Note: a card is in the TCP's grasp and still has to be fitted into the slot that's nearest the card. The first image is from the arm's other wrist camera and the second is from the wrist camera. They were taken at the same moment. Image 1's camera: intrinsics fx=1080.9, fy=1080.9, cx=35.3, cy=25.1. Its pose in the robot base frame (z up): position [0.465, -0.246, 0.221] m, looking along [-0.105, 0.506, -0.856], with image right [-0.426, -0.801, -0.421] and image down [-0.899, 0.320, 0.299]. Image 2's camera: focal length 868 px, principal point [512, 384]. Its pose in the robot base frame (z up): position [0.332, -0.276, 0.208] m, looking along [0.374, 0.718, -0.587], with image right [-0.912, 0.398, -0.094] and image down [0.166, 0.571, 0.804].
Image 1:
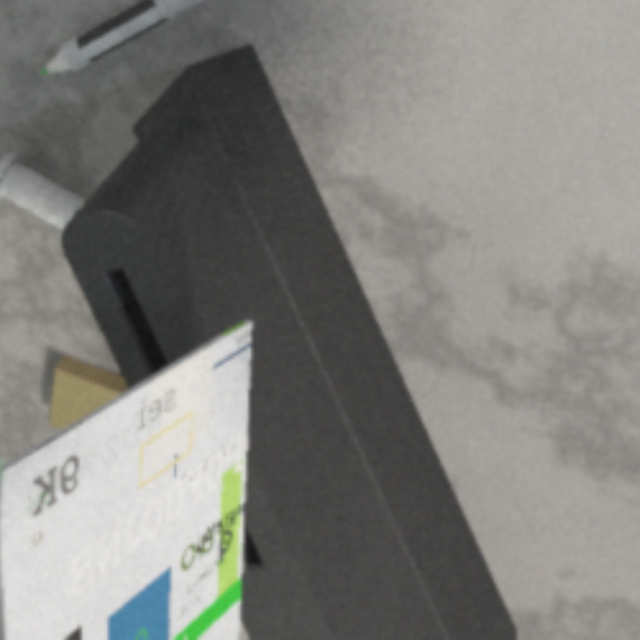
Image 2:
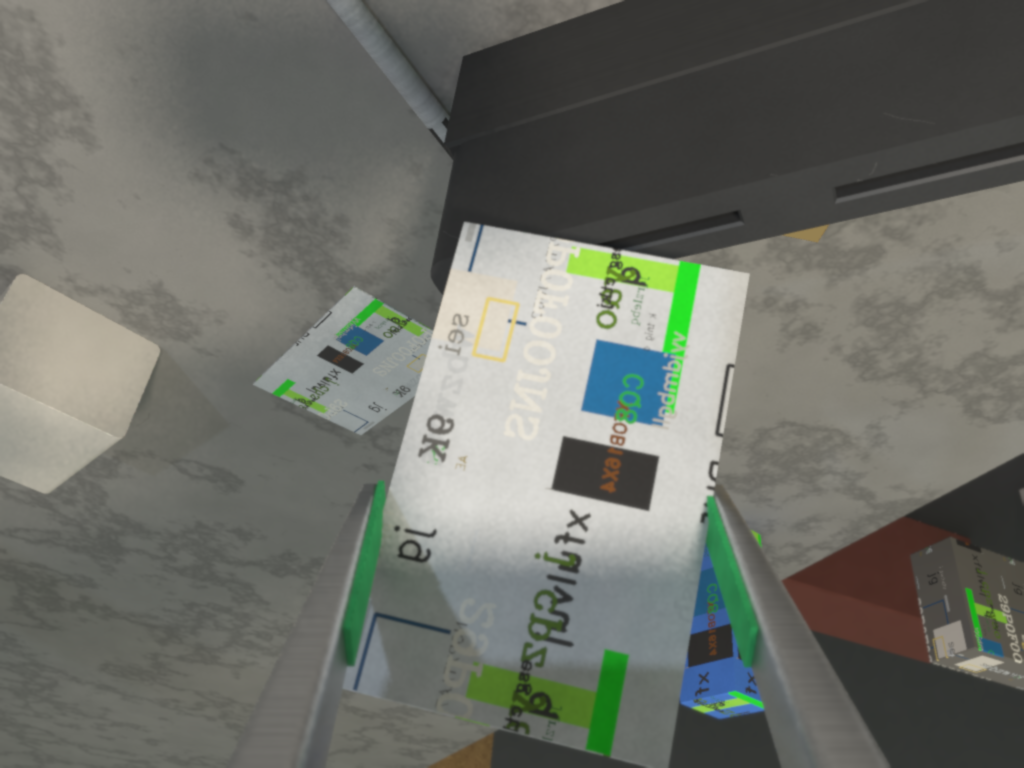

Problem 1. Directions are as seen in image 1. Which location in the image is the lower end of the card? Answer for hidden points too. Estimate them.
[242, 489]
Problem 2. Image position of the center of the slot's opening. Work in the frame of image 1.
[184, 422]
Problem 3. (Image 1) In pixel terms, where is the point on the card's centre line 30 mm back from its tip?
[116, 590]
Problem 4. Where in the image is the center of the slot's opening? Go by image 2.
[602, 250]
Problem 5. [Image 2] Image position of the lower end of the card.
[604, 247]
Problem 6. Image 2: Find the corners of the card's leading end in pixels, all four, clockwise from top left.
[471, 222], [742, 271], [741, 273], [472, 224]
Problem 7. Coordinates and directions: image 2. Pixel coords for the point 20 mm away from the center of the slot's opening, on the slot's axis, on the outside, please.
[599, 323]
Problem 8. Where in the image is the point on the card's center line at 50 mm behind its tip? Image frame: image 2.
[546, 506]
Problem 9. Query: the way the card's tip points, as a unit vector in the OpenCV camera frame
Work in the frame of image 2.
[0.23, -0.93, 0.30]
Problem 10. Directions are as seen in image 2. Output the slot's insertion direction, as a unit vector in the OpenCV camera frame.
[0.09, -0.80, 0.59]
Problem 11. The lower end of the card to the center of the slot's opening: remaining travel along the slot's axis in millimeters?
12 mm
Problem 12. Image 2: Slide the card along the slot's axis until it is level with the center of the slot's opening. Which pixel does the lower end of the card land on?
[606, 202]
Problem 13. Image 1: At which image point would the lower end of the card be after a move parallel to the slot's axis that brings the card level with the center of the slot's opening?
[262, 437]
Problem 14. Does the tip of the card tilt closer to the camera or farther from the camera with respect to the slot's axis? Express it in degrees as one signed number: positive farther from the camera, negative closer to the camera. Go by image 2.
-18
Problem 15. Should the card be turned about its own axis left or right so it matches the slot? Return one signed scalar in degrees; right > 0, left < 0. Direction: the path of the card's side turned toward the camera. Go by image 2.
-23
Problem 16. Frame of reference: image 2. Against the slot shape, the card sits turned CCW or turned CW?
CW
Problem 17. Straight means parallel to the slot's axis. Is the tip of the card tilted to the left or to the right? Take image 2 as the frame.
The tip is tilted to the right.
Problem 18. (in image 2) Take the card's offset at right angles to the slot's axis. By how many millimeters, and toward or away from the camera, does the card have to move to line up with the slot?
13 mm away from the camera.
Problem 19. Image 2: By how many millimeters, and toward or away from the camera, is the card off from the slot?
13 mm toward the camera.
